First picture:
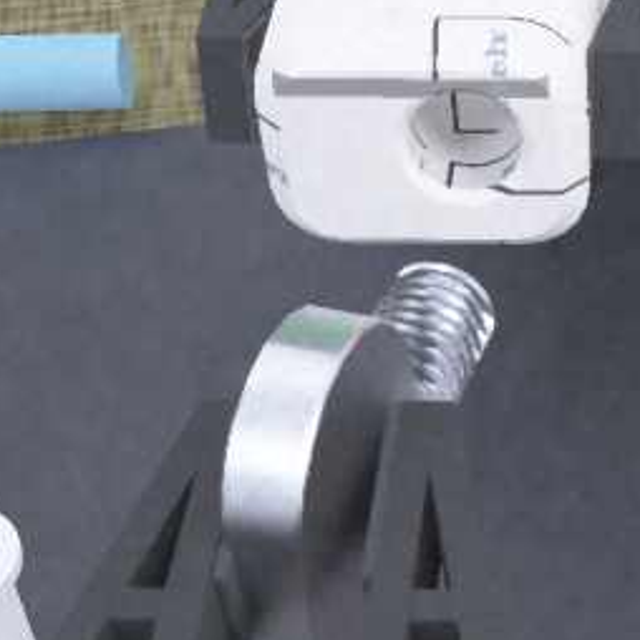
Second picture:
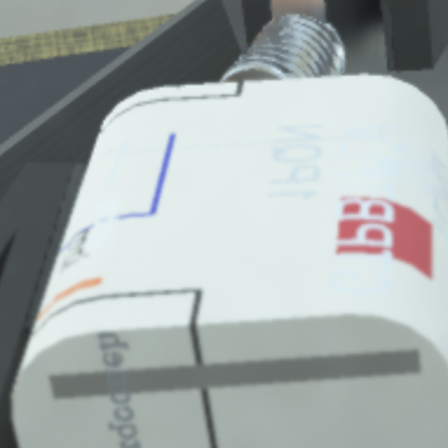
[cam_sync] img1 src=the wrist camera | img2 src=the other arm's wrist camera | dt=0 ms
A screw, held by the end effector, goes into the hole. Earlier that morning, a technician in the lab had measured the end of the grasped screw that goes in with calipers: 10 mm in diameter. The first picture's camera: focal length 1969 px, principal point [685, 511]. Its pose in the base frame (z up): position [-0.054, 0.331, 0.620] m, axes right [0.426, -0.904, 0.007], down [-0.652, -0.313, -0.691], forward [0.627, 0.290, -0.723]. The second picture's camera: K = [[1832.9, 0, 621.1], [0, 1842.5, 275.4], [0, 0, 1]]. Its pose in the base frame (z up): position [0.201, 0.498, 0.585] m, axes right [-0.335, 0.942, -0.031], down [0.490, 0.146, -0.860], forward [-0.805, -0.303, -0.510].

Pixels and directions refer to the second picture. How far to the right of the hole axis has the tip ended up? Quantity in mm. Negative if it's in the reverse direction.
0.8
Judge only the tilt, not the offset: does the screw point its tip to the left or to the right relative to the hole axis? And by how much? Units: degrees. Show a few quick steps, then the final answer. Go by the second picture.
Tip at [259, 110]
20 mm back along its center line: [321, 32]
If it were straight, that would be at [273, 29]
The difference has a component of 47.3 px to the right
At about 9.31 px/mm, that's 47.3 / 9.31 = 5.1 mm
Its tail end leans asin(5.1 / 20) = 15° that way, so its tip points to the left
So: left, 15 deg
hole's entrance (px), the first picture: [463, 148]
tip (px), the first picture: [444, 303]
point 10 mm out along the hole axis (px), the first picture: [453, 212]
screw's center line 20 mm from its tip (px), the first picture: [359, 459]
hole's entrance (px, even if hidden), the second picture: [237, 181]
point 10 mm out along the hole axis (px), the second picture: [246, 130]
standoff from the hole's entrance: 19.6 mm
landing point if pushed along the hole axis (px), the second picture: [242, 206]
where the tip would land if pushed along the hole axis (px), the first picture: [464, 171]
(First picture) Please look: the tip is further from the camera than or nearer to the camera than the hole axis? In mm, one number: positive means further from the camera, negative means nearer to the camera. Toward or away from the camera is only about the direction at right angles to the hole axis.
2.6
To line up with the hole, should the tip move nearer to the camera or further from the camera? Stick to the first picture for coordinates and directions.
nearer
